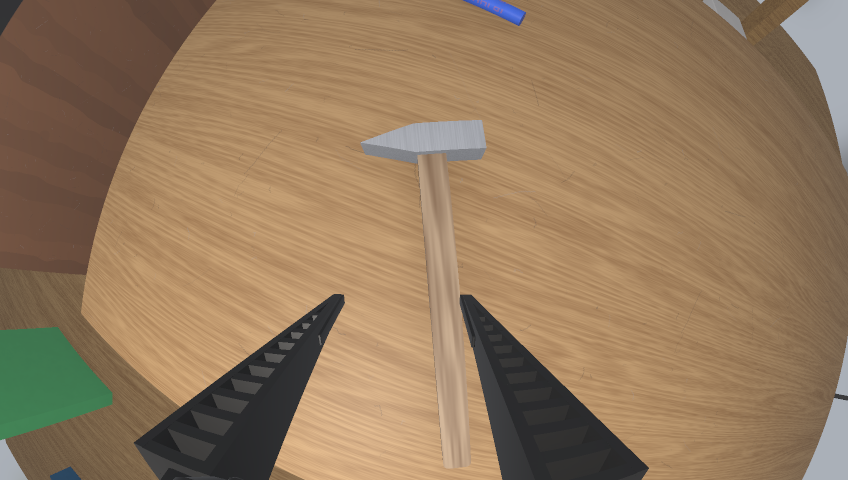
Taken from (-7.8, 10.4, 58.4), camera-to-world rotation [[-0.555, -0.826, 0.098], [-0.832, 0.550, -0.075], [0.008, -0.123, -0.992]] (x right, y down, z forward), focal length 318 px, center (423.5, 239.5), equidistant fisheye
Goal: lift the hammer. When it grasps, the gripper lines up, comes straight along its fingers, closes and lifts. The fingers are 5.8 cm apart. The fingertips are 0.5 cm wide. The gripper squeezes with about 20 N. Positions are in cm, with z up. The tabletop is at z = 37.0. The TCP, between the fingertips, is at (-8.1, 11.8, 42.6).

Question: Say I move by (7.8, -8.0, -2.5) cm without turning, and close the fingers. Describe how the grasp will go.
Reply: The fingers miss it, and close on air.

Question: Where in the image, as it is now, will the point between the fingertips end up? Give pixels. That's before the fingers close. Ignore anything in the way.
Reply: (441, 121)

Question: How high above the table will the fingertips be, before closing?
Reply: 3.1 cm

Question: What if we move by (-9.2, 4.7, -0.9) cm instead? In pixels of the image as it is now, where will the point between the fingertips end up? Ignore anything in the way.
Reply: (425, 467)

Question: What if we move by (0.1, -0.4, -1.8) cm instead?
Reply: (408, 291)

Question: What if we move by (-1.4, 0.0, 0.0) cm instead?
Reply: (416, 322)

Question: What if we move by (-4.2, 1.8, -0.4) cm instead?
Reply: (419, 383)

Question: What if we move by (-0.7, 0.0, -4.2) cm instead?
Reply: (411, 304)

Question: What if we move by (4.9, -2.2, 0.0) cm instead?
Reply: (384, 195)

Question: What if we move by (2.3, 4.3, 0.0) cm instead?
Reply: (308, 305)

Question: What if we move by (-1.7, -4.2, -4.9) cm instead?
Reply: (473, 280)
